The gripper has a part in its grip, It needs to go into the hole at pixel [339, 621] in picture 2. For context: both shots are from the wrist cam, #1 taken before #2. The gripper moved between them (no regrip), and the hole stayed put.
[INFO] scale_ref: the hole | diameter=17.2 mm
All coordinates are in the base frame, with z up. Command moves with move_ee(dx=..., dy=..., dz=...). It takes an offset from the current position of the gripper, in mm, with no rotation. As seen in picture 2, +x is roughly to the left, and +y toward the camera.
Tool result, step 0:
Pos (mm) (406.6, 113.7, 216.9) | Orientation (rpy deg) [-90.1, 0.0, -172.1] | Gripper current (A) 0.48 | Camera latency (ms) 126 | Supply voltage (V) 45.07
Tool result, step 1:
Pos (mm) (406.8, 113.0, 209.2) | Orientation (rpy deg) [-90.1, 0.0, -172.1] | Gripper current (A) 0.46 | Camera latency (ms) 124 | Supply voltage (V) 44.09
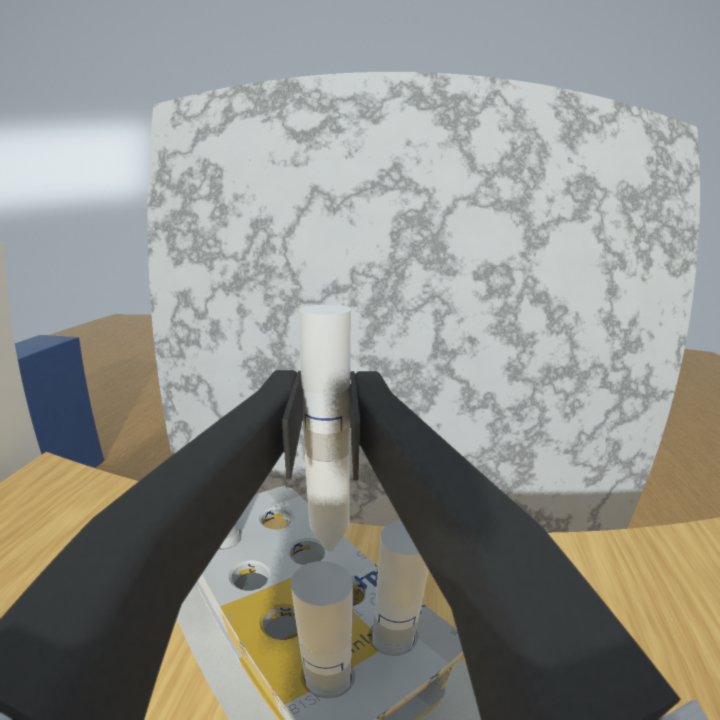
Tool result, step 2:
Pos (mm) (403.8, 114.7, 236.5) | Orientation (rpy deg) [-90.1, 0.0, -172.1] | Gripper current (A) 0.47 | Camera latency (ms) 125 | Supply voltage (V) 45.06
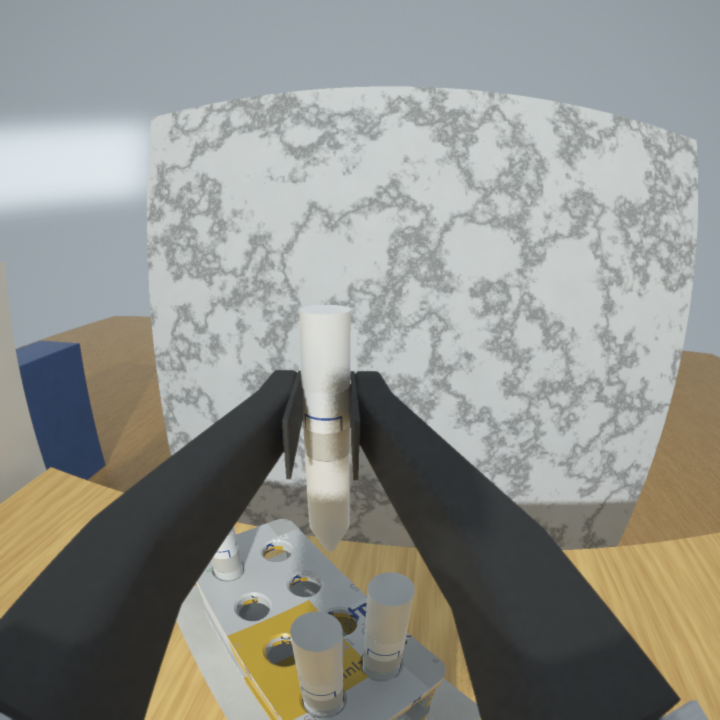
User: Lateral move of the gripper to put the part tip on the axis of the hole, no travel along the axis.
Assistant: move_ee(dx=-4.8, dy=8.4, dz=0.0)

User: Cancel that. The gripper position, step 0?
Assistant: (406.6, 113.7, 216.9)
